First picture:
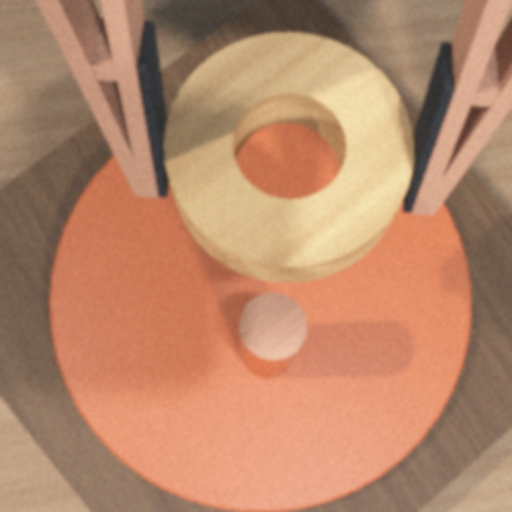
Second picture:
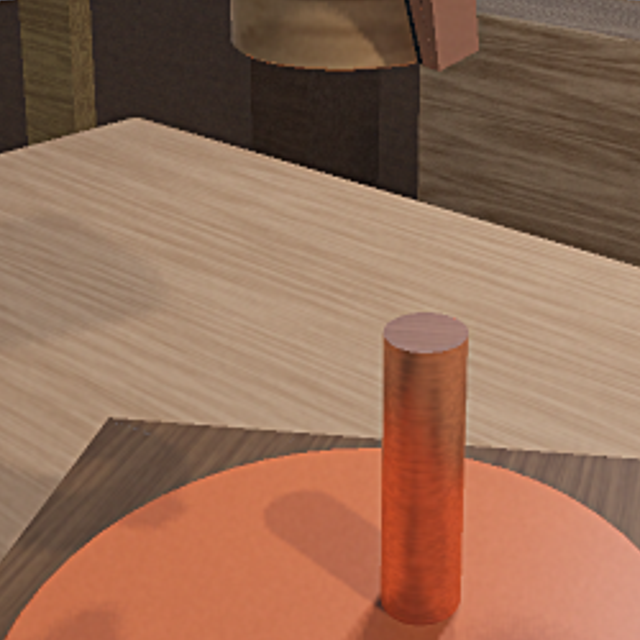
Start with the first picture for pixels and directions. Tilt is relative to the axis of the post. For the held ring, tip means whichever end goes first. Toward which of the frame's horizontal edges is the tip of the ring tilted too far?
Toward the bottom edge

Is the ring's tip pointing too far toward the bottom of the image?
Yes

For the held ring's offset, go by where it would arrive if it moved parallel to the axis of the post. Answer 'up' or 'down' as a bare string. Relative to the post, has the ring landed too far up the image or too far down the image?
up

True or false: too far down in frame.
False

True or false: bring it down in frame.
True
